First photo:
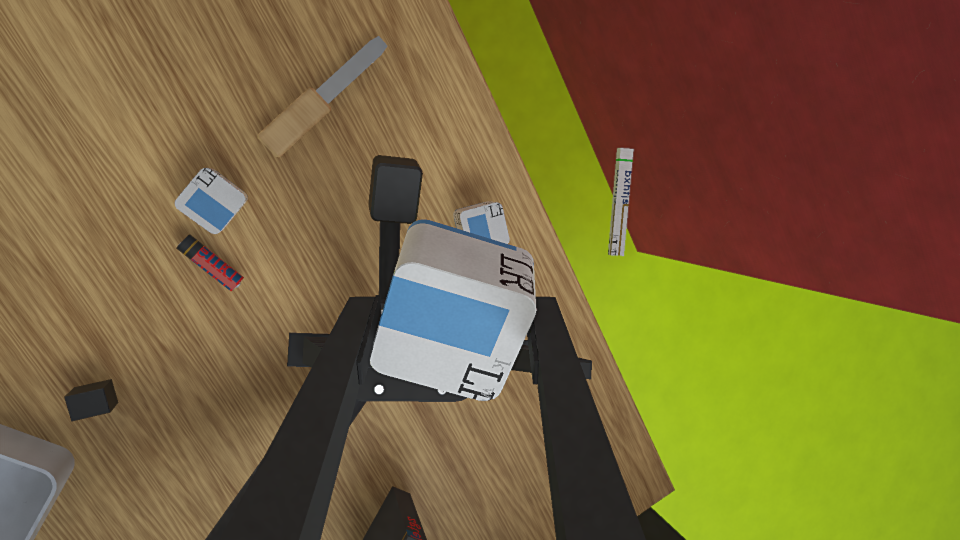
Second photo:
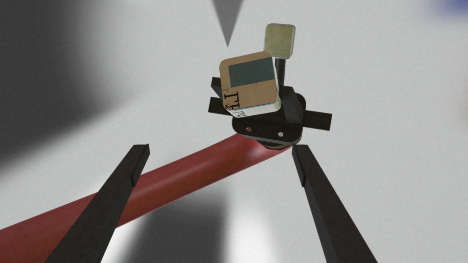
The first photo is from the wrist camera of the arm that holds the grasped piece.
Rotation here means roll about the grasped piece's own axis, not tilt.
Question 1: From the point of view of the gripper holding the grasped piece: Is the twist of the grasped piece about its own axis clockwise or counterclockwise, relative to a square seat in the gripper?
clockwise
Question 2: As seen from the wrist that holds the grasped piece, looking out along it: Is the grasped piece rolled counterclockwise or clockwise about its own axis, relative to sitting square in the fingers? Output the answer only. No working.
clockwise
